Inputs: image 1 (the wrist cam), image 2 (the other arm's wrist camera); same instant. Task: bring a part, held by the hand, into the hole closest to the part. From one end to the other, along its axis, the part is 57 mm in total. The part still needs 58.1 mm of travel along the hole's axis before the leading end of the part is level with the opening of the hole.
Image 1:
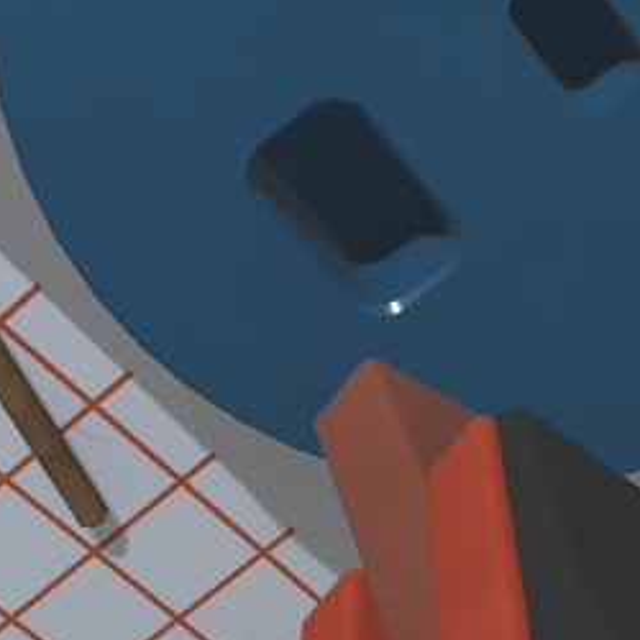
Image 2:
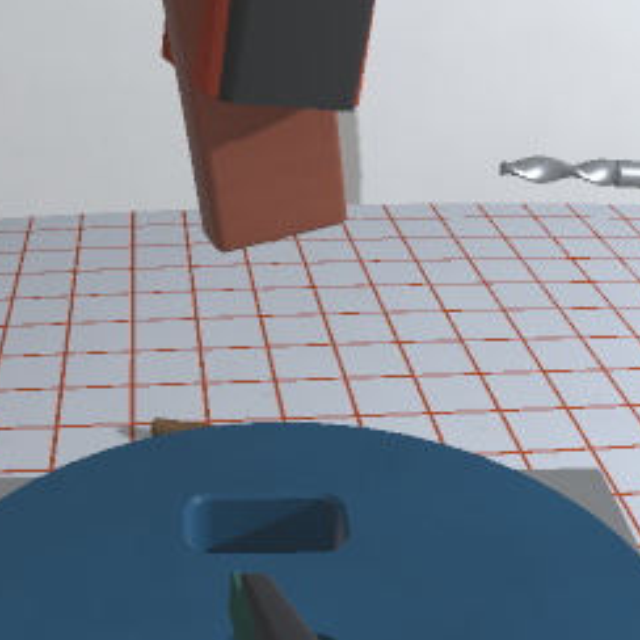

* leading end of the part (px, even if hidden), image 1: x=422, y=432
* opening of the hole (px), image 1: x=358, y=211
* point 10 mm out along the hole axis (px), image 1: x=365, y=242
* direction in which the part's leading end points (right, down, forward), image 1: [-0.23, -0.55, 0.80]
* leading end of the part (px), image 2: x=275, y=228
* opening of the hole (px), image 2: x=266, y=521
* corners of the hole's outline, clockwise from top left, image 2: x=189, y=495, x=337, y=493, x=347, y=547, x=189, y=550
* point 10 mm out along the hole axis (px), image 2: x=268, y=477
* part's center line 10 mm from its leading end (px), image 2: x=267, y=169
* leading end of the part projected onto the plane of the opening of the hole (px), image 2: x=267, y=524
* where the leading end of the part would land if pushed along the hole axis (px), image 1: x=363, y=205

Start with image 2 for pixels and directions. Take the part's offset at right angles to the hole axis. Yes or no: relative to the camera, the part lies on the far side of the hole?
No

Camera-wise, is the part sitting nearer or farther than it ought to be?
nearer

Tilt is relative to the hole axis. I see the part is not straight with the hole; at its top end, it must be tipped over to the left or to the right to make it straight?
It must be tipped to the right.

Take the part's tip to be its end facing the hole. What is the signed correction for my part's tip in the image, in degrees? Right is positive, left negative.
-6.9°

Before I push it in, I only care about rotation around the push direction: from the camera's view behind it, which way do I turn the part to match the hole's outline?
Clockwise

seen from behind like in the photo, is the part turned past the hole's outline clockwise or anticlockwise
anticlockwise

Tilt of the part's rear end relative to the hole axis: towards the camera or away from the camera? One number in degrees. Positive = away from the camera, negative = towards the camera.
-3.6

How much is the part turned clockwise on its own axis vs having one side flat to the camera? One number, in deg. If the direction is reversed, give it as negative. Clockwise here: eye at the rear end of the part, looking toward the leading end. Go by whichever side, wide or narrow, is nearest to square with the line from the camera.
-16.9

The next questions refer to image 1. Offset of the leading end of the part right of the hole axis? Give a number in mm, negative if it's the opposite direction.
+1
